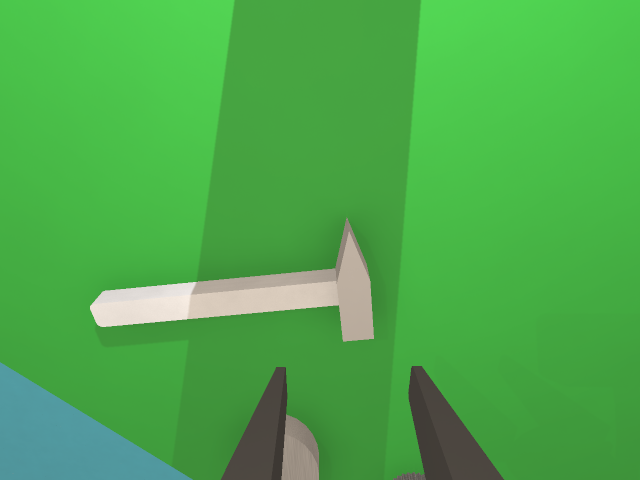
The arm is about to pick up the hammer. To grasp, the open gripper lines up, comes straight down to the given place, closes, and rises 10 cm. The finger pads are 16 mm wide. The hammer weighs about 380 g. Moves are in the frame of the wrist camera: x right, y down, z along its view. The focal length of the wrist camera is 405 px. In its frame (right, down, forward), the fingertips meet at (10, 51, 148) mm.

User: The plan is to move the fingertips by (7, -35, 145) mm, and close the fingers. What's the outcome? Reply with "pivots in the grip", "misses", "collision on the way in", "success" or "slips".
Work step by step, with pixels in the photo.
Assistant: Open fingertips: (312, 262) and (374, 262)
Their height above the table: 15 mm
Way in: clear.
The fingers overlap it by 9 mm from their tips.
Width at the pads: 21 mm
Once gripped, the pads press on it about 15° from head-on.
Weight: about 380 g
Center of mass: (337, 291), 29 mm horizontally from the middle of where it's gripped
The pads can hold that.
Answer: success

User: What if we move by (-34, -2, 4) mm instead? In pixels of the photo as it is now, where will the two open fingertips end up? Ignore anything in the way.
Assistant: (196, 370) and (316, 370)

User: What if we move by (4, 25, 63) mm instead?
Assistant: (303, 386) and (389, 385)
